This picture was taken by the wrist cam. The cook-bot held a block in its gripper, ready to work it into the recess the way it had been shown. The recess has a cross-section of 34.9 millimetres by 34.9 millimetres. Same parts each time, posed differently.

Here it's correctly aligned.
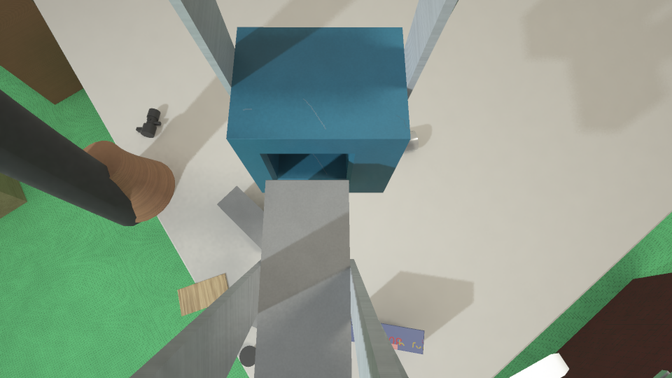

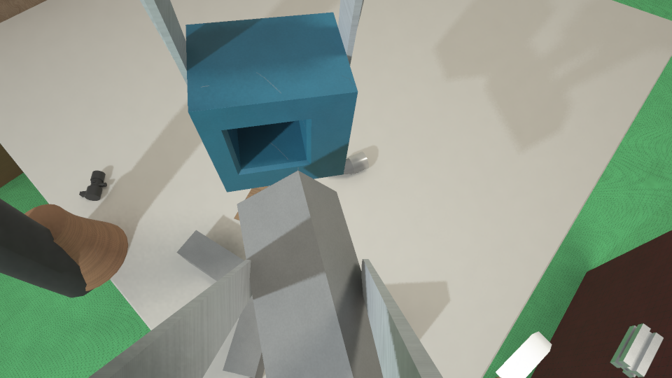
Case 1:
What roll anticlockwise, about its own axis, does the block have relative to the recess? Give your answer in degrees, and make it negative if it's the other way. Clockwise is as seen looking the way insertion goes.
33.0
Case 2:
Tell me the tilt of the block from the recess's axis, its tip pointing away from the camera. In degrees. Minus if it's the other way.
-0.1
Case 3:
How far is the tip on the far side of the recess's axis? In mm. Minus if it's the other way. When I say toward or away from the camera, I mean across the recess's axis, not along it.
4.1
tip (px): [289, 197]
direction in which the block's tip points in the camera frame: [-0.26, -0.87, 0.42]

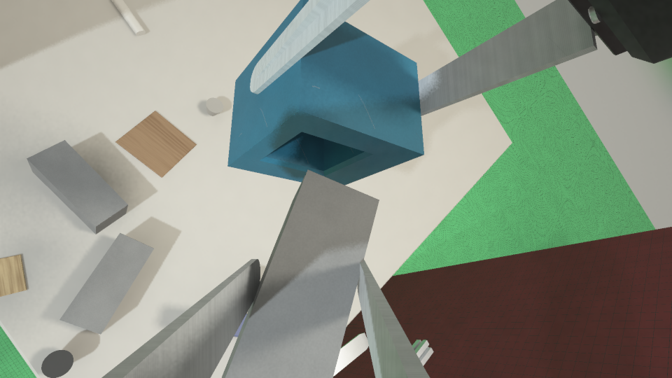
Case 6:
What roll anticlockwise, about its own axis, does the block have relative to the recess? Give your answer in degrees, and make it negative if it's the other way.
21.3
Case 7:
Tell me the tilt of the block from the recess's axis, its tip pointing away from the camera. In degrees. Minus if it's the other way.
12.6
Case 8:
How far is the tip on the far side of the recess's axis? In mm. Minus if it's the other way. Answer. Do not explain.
4.2
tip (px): [332, 199]
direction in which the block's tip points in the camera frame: [0.29, -0.83, 0.47]

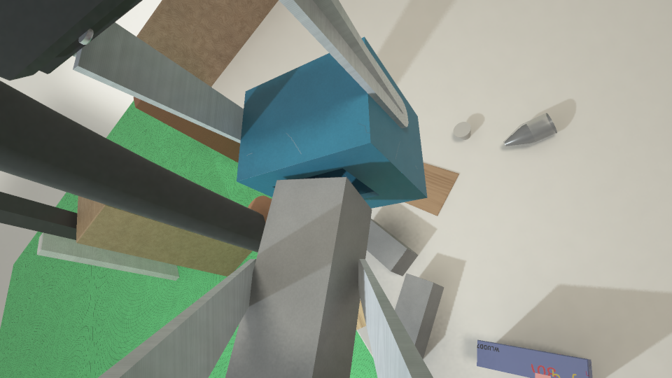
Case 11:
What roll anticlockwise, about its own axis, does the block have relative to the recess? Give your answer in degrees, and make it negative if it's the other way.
-7.2
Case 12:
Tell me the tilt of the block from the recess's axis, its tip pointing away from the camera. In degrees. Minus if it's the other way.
2.5
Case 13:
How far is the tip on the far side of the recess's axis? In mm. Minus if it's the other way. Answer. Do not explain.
-10.0
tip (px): [326, 195]
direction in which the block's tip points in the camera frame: [0.17, -0.90, 0.40]

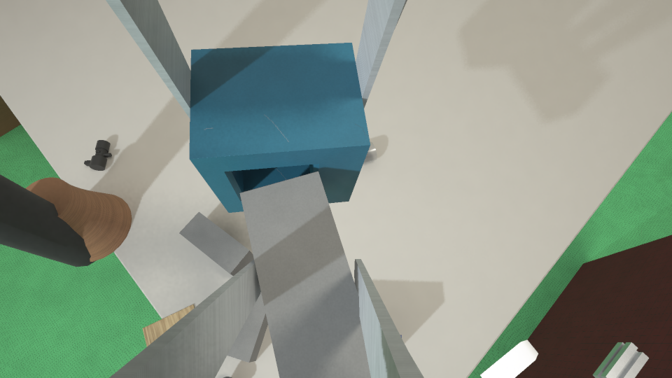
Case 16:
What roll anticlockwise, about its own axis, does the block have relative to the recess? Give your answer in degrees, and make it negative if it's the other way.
4.3
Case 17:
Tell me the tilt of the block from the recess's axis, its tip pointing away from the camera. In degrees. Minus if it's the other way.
4.9
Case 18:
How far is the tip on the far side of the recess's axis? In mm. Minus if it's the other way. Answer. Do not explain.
0.1
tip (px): [285, 197]
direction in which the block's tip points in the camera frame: [-0.29, -0.88, 0.38]

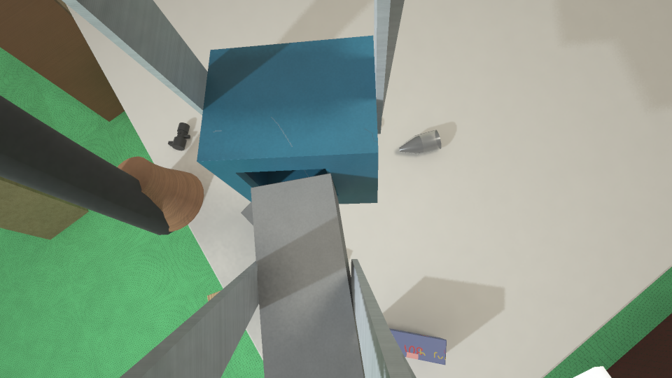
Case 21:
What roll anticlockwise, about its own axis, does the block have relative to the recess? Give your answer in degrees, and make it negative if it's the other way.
-1.1
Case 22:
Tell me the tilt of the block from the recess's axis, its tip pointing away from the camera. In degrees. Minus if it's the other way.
4.6
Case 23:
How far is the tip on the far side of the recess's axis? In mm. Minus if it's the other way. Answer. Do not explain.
0.5
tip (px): [298, 193]
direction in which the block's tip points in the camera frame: [-0.15, -0.93, 0.35]

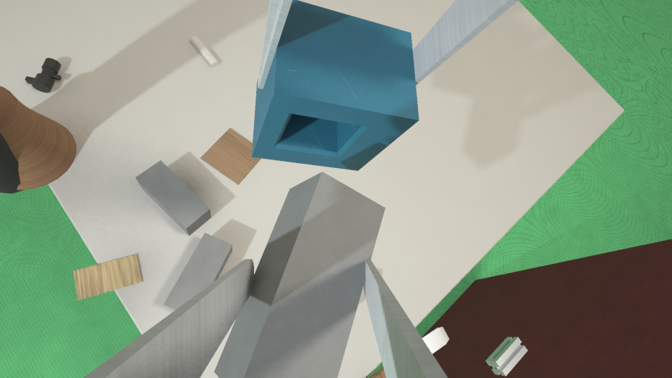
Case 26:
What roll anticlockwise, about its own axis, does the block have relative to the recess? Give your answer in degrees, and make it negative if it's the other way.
-10.3
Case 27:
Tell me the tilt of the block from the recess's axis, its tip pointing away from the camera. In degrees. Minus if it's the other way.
6.0
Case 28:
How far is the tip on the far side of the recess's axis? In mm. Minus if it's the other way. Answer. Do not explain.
-8.8
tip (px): [335, 197]
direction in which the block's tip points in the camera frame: [0.31, -0.87, 0.39]

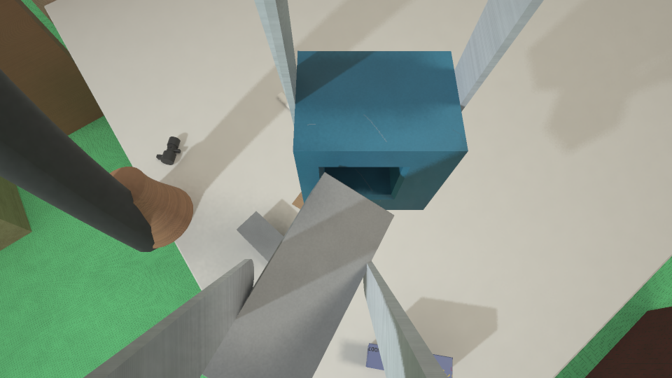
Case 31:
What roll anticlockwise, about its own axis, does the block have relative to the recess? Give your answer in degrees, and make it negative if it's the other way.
-14.4
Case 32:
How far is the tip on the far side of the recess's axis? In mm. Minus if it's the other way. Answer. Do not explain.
-4.9
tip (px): [349, 201]
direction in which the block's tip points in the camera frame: [0.48, -0.82, 0.30]
